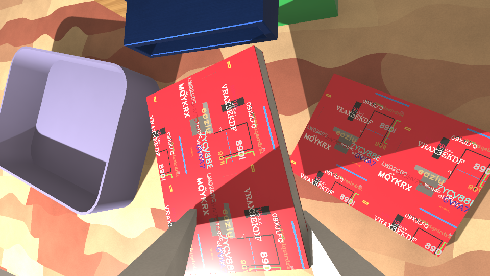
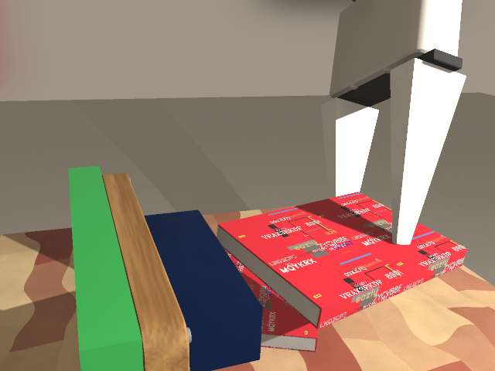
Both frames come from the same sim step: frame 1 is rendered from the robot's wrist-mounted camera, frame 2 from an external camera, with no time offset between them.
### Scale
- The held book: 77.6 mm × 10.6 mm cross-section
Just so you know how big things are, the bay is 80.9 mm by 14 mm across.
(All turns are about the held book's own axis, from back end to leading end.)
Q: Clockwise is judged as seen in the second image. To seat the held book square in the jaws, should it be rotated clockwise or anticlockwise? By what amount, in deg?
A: Anticlockwise, 30°
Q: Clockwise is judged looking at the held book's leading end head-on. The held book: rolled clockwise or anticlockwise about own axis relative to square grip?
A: Clockwise
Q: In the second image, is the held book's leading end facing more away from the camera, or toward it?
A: Toward
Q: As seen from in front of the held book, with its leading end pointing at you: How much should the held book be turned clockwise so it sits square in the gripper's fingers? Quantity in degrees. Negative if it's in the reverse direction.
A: -30
